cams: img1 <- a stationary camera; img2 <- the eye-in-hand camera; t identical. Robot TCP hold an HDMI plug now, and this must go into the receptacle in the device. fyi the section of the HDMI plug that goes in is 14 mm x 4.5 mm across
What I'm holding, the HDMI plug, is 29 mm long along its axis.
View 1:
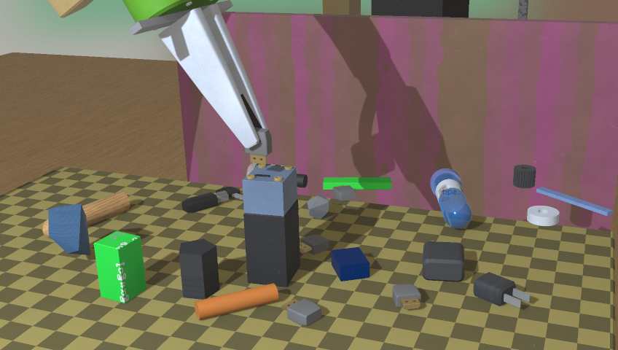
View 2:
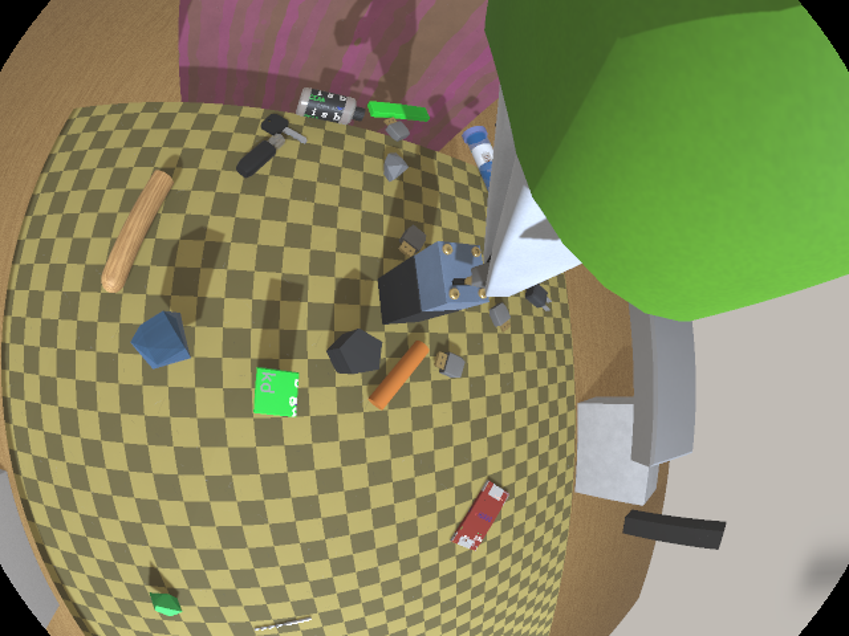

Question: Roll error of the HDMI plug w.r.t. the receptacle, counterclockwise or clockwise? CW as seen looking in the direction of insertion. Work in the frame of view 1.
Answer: Clockwise
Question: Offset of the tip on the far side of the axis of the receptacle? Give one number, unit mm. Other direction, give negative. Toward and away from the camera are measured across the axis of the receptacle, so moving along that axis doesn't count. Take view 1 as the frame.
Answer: -2.7
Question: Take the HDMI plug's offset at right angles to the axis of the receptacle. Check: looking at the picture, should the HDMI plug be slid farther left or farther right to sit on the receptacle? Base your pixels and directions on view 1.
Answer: Farther right
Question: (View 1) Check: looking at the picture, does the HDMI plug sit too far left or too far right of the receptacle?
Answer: Too far left
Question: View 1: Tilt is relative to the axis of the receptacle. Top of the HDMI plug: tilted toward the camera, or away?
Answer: Toward
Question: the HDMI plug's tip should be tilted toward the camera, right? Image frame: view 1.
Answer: yes
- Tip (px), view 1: (259, 162)
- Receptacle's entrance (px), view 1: (262, 175)
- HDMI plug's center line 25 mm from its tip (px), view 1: (257, 133)
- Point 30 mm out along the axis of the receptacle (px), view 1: (260, 140)
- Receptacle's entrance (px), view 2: (461, 281)
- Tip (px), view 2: (473, 282)
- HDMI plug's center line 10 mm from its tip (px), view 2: (485, 279)
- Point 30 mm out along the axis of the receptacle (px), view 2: (495, 268)
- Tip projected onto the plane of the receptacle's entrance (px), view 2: (460, 287)
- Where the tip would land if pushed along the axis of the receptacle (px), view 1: (260, 176)
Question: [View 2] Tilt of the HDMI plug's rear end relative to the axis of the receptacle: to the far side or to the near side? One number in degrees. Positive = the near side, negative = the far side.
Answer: 0
